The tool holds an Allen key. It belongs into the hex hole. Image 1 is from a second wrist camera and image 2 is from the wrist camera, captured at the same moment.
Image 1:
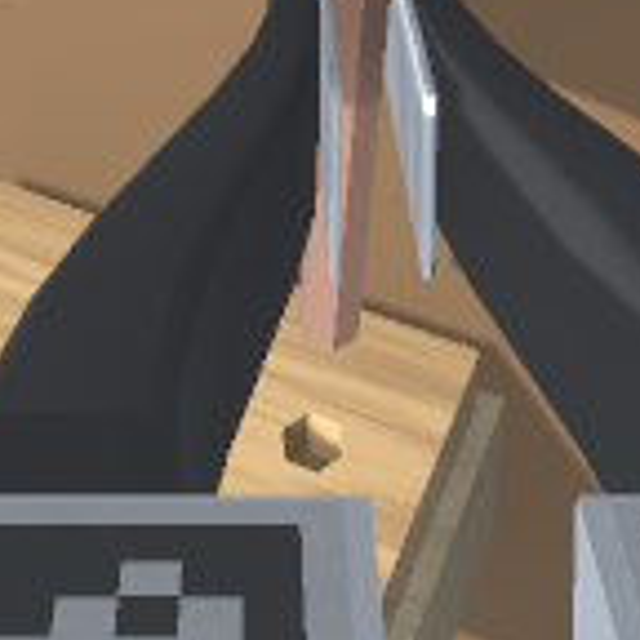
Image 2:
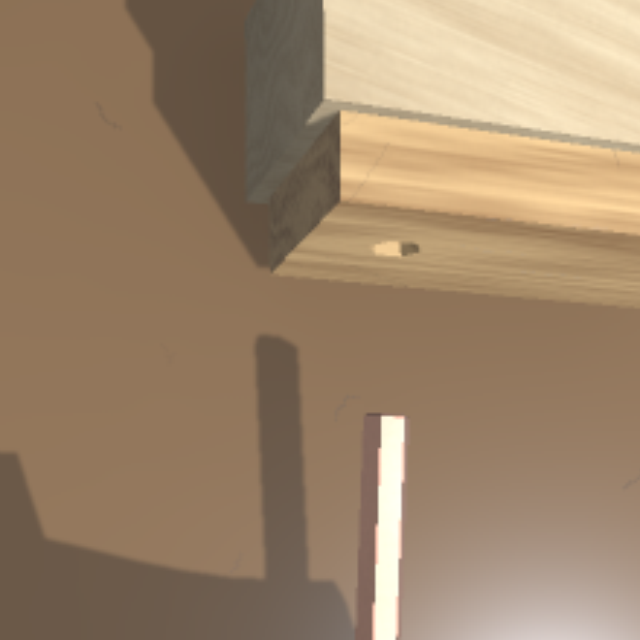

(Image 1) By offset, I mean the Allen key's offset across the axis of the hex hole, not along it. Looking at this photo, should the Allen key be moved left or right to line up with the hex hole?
It should be moved left.
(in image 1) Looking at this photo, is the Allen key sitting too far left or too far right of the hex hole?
It's sitting too far right.
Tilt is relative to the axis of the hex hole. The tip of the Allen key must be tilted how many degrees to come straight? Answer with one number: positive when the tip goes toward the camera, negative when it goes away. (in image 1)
-6°
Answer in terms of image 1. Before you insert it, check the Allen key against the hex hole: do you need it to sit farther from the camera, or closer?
Farther
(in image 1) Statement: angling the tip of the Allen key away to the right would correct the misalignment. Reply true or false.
true
